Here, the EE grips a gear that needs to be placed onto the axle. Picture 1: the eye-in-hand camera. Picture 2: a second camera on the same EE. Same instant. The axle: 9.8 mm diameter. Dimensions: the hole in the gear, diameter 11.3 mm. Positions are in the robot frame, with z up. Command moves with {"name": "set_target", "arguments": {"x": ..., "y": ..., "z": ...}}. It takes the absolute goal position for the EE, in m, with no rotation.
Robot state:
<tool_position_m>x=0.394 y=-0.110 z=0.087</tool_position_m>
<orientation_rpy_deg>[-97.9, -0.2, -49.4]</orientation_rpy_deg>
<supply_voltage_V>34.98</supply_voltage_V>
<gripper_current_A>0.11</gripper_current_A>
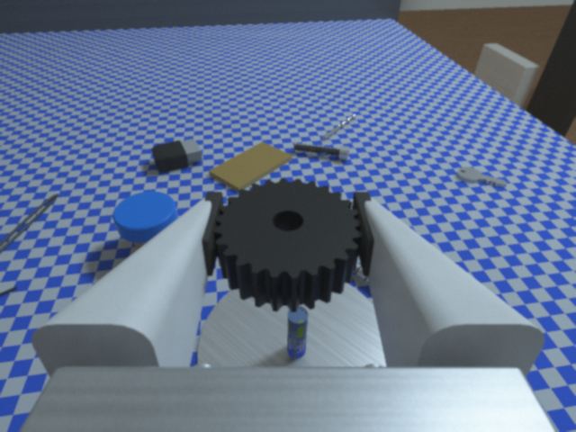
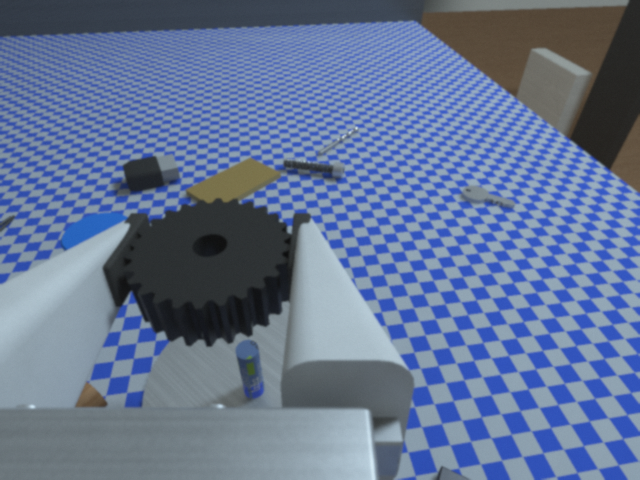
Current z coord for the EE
0.087 m
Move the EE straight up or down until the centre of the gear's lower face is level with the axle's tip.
{"name": "set_target", "arguments": {"x": 0.394, "y": -0.110, "z": 0.043}}
